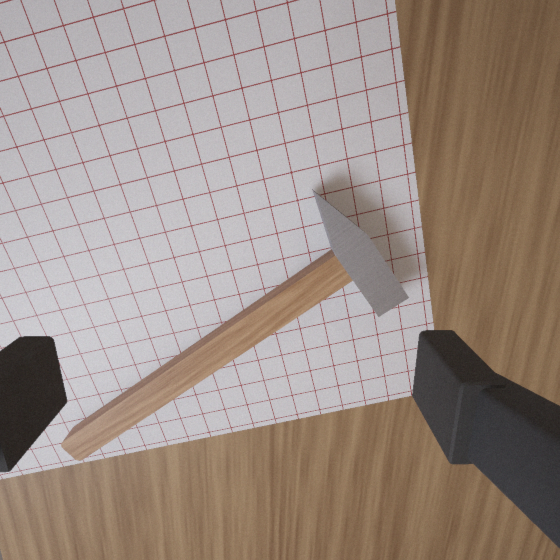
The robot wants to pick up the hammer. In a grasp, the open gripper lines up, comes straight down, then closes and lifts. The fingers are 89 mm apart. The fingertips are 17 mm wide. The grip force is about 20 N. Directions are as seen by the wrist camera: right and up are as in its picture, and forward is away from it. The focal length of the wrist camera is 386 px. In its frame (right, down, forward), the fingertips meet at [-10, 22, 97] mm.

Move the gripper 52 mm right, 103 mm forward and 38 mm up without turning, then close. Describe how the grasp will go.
The fingers miss it, and close on air.

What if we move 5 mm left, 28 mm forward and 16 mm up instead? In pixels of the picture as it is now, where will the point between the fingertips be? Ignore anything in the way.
[231, 298]

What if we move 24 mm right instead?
[332, 367]

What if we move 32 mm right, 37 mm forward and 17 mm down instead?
[341, 393]

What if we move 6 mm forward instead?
[241, 362]
